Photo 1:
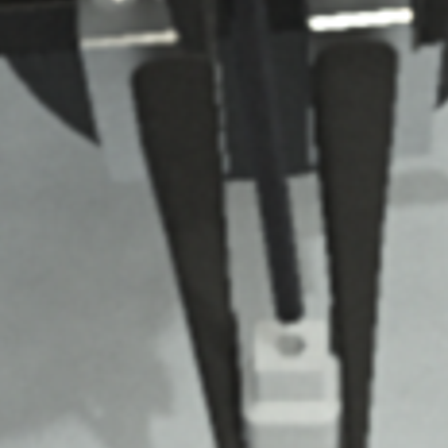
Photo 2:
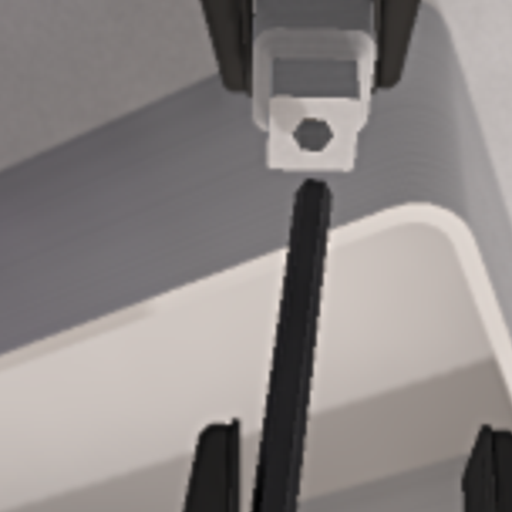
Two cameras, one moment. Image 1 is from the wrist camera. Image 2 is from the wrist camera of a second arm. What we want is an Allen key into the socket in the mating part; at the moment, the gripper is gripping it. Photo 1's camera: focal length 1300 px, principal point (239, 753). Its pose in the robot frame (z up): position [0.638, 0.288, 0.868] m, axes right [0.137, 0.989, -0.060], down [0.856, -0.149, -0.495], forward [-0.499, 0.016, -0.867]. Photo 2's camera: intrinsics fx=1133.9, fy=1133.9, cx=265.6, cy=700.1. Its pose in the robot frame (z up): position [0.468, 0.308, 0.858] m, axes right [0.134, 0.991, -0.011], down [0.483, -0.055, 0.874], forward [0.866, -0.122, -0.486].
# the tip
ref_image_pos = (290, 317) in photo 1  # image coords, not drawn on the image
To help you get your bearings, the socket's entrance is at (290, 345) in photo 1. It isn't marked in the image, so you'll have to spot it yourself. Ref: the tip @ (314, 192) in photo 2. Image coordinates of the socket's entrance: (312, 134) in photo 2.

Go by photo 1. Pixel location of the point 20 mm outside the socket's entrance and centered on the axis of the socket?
(286, 194)

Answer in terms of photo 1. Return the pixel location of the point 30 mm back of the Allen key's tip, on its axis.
(249, 30)

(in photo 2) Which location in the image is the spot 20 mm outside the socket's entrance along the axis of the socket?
(315, 309)

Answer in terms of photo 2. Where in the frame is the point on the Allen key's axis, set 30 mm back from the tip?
(282, 446)

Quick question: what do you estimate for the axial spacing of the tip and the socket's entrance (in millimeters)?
5.5 mm

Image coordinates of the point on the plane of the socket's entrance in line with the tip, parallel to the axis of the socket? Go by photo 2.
(313, 148)

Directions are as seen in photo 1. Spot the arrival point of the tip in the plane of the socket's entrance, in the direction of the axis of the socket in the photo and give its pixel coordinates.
(291, 354)

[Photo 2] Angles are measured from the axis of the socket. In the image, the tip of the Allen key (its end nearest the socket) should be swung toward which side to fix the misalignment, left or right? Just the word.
left

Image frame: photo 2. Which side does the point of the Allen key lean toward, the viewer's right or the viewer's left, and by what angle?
The viewer's right, 5°

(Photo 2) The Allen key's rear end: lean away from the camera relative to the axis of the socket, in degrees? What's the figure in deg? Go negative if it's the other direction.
-7

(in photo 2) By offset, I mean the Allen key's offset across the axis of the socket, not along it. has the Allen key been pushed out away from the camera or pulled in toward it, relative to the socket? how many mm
pushed out away from the camera, 1.3 mm

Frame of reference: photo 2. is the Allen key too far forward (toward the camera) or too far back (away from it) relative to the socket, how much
too far back, 1.3 mm

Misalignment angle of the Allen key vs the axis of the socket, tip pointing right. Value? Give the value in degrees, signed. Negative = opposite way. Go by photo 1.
5

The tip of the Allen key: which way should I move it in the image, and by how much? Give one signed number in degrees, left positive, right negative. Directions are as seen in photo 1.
5°

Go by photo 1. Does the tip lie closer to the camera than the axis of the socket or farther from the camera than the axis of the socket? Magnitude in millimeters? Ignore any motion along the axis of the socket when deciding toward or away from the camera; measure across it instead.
Closer, 1.3 mm
